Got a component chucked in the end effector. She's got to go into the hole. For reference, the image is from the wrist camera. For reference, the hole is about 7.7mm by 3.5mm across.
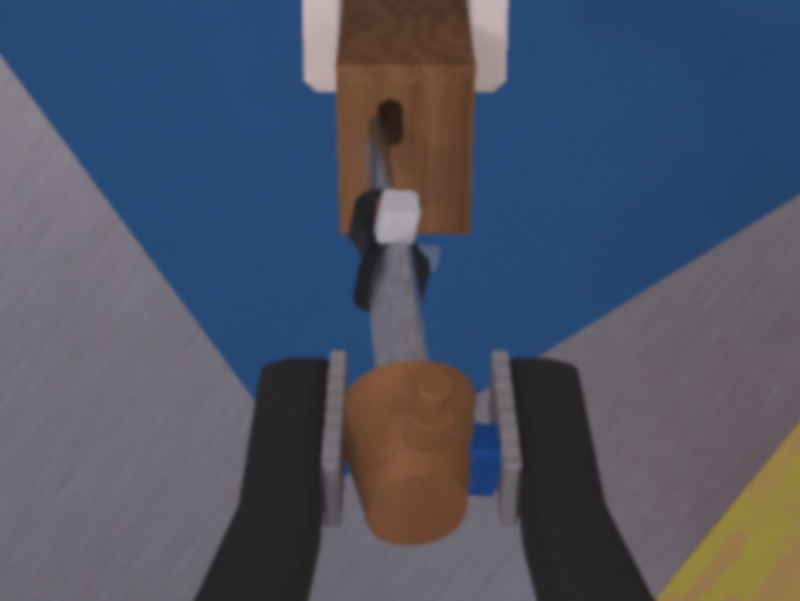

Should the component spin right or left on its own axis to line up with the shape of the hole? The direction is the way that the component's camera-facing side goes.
left
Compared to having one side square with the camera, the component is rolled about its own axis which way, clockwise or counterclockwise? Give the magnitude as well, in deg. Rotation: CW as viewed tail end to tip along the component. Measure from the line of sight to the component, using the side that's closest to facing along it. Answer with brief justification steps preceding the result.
Across its tip, its midline runs from (366, 133) to (383, 134)
Square to the camera, that would run from (366, 134) to (383, 132)
So it's rolled about 14° clockwise
Answer: clockwise, 14°
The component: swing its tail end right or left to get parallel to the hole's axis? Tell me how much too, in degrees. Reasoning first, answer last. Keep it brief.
Tip at (374, 133)
50 mm back along its center line: (410, 443)
If it were straight, that would be at (362, 403)
The difference has a component of 48.7 px right
At about 10.03 px/mm, that's 48.7 / 10.03 = 4.9 mm
Its tail end leans asin(4.9 / 50) = 6° that way, so its tip points left
Answer: left, 6°
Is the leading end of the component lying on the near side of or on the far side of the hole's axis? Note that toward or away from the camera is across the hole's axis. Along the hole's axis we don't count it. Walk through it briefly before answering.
Tip at (374, 133), hole at (390, 124)
Gap along the axis ≈ 0.7 mm
Pushed straight in, it lands at (374, 131)
Its miss has a component of 7.0 px to the far side
Scale that way ≈ 6.01 px/mm
Offset = 7.0 / 6.01 = 1.2 mm
Answer: far side
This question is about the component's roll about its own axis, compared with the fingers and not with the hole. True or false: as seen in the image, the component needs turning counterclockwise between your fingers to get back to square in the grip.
True
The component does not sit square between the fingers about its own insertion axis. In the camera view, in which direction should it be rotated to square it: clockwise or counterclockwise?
Counterclockwise
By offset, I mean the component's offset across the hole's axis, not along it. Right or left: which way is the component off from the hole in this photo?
It's off to the left.
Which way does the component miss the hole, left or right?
left
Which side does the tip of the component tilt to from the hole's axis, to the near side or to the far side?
near side
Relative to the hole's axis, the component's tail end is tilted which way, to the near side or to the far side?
far side
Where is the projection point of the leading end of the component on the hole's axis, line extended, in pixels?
(390, 127)
